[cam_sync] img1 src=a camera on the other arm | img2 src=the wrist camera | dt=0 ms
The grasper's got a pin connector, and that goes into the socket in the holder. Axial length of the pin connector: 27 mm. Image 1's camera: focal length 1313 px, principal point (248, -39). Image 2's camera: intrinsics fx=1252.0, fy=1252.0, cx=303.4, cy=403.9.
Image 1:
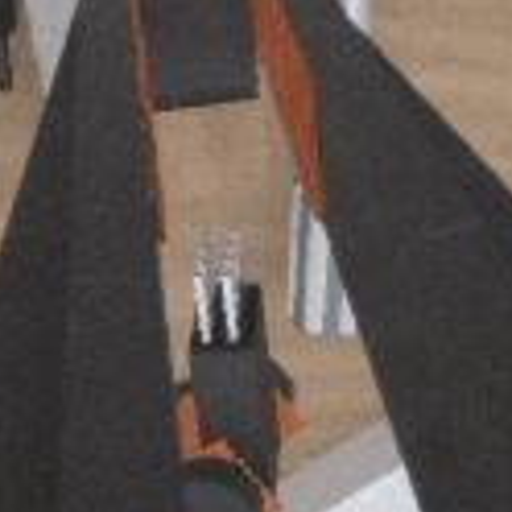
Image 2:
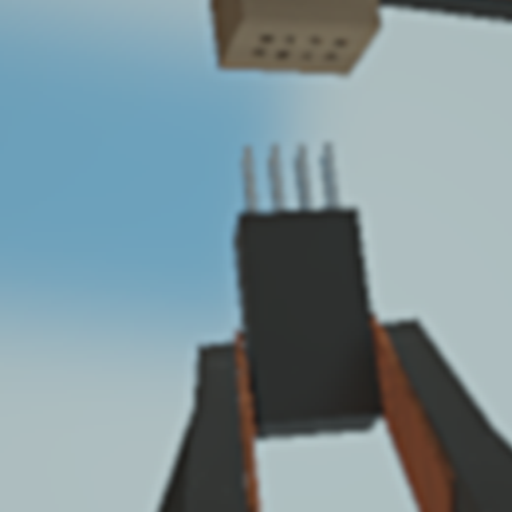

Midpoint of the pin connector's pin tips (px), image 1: (216, 251)
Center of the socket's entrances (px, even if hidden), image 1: (208, 156)
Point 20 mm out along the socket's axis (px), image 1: (229, 349)
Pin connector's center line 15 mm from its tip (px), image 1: (234, 384)
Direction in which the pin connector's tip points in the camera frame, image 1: [-0.11, -0.94, -0.33]
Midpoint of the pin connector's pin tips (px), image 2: (286, 152)
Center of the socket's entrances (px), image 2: (299, 48)
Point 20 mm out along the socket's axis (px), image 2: (330, 237)
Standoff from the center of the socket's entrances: 0.0113 m
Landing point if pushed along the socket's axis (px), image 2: (269, 46)
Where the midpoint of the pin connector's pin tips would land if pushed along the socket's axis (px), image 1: (204, 142)
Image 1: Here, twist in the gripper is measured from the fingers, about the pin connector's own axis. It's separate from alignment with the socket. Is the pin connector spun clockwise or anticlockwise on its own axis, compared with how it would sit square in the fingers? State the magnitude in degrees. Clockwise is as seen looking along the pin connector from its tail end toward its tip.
8° clockwise
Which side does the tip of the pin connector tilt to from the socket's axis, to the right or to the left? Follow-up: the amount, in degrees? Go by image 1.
1° left
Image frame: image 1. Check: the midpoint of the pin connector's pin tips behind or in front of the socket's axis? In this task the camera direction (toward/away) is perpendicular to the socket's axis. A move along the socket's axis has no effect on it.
Behind
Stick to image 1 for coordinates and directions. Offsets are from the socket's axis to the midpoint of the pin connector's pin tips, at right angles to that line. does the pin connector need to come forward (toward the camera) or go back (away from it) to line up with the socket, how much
forward, 3.1 mm
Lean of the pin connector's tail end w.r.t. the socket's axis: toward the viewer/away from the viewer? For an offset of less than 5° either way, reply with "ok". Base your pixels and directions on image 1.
ok
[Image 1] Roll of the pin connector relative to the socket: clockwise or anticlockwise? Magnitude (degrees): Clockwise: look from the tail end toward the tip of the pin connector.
12° anticlockwise
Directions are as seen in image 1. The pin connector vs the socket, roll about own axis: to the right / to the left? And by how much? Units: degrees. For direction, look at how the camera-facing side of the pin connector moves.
12° left
